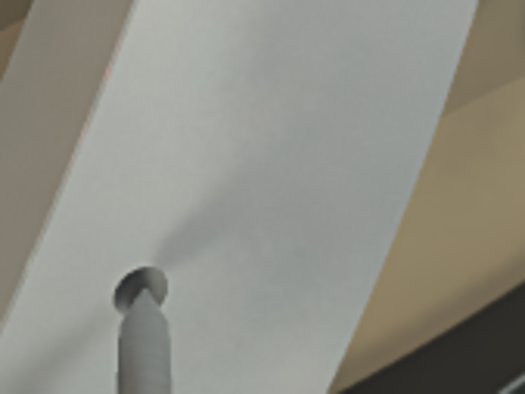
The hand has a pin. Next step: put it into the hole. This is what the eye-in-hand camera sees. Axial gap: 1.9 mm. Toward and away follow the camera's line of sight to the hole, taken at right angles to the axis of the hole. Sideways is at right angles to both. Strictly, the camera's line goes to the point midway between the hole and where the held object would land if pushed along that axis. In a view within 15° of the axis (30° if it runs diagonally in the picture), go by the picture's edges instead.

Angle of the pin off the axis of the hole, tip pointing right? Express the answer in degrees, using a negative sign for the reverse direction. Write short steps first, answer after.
Tip at (144, 290)
10 mm back along its center line: (144, 344)
If it were straight, that would be at (192, 330)
The difference has a component of 41.1 px left
At about 10.26 px/mm, that's 41.1 / 10.26 = 4.0 mm
Its tail end leans asin(4.0 / 10) = 24° that way, so its tip points right
Answer: +24

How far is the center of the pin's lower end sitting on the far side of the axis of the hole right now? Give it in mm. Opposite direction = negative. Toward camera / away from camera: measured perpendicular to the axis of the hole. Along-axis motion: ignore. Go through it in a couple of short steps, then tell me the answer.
Tip at (144, 290), hole at (141, 293)
Gap along the axis ≈ 1.9 mm
Pushed straight in, it lands at (136, 284)
Its miss has a component of 10.0 px toward the camera
Scale that way ≈ 7.2 px/mm
Offset = 10.0 / 7.2 = 1.4 mm
Answer: -1.4
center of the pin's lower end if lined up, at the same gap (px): (149, 300)
